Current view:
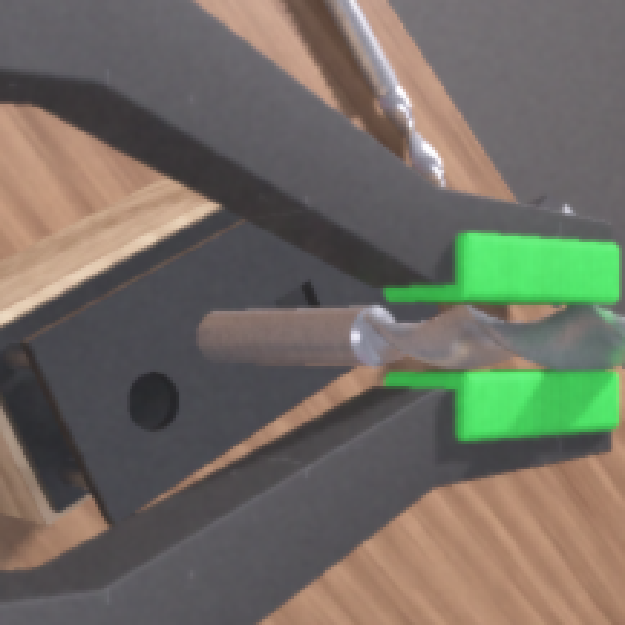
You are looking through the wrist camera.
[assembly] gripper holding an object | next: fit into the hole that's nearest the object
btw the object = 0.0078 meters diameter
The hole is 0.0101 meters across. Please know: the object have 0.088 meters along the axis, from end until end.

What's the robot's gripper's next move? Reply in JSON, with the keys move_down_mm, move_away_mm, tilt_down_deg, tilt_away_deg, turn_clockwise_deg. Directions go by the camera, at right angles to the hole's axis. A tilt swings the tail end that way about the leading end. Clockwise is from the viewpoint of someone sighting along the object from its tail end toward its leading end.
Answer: {"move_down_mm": 10.8, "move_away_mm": 4.1, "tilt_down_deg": 0, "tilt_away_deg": 0, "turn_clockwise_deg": 0}

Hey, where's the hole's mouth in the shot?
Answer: (153, 401)

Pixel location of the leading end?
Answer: (216, 336)

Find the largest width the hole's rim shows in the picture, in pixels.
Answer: 60

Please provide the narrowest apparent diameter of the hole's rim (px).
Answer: 51

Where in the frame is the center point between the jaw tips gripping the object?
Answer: (577, 336)

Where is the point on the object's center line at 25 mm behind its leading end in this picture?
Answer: (311, 336)

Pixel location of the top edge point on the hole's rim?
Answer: (154, 372)

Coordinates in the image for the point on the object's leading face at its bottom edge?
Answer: (215, 357)

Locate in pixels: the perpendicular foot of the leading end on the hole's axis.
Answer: (235, 408)

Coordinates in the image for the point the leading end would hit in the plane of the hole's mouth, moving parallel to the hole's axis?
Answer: (135, 336)

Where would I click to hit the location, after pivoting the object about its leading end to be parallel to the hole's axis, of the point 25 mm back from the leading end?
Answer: (311, 336)
